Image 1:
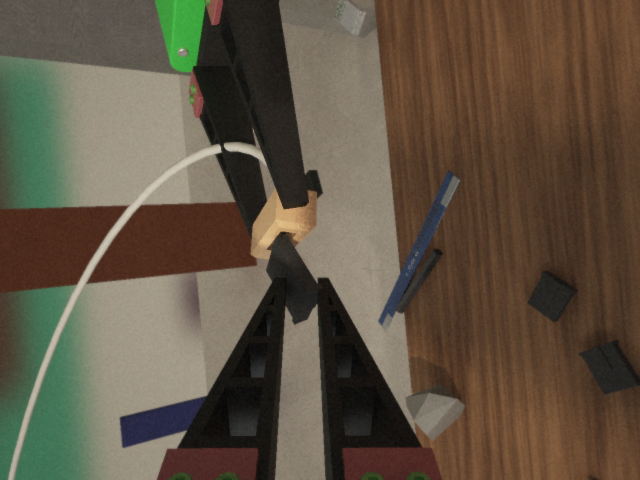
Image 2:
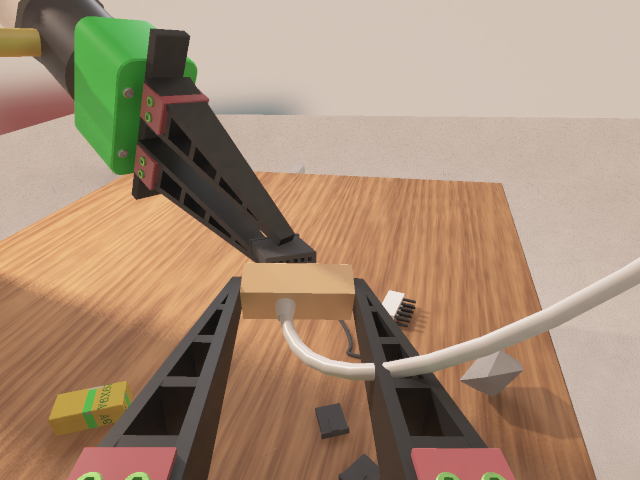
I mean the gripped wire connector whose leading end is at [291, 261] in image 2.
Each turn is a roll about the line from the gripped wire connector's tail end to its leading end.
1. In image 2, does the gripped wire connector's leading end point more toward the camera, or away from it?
toward
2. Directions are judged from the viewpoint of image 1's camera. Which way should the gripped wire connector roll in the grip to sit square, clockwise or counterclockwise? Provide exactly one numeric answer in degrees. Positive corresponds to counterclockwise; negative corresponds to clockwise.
14
